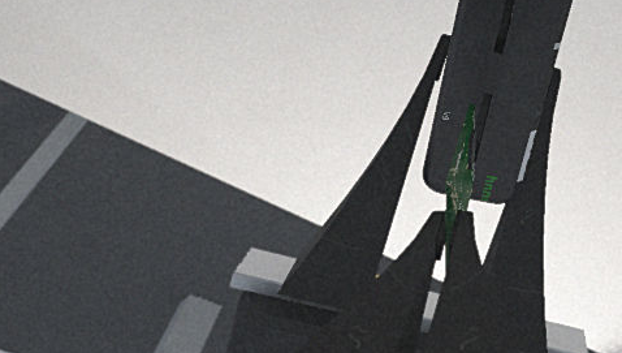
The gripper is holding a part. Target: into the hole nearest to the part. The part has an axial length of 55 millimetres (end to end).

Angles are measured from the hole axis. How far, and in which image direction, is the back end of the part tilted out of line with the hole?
2° to the left

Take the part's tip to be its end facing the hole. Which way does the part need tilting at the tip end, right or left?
Left

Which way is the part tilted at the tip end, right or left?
Right

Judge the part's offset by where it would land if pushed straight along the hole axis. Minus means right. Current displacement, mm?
2 mm

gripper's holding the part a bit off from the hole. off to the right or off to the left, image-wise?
to the left

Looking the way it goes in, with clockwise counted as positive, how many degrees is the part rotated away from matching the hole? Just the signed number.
-12

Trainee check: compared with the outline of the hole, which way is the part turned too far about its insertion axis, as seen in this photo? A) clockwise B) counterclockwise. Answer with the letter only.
B

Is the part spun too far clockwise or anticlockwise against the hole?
anticlockwise

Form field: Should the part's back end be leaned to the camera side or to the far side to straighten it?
The back end should be leaned 9° to the far side.

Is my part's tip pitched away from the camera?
Yes.

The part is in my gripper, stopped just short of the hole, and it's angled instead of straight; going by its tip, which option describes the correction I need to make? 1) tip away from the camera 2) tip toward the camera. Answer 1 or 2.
2

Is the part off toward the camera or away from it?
toward

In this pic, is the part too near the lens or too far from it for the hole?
Too near
